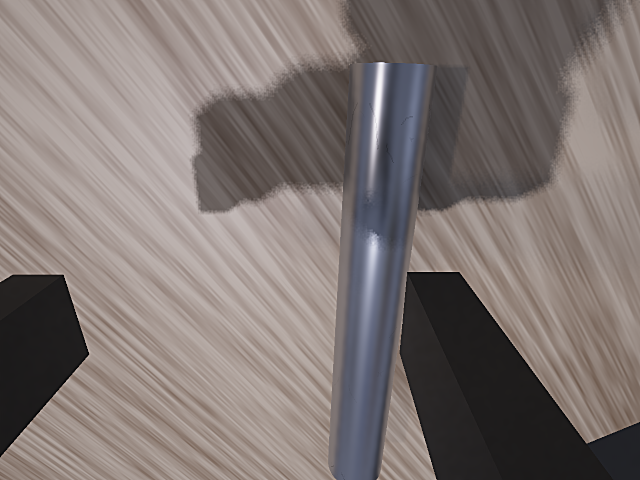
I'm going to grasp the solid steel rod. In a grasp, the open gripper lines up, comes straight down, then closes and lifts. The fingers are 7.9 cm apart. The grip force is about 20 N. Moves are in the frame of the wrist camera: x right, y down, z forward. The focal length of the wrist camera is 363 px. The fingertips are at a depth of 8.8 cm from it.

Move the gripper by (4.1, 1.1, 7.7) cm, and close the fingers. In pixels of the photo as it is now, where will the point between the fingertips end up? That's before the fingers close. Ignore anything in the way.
(366, 304)

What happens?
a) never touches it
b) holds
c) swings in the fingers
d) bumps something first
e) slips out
b
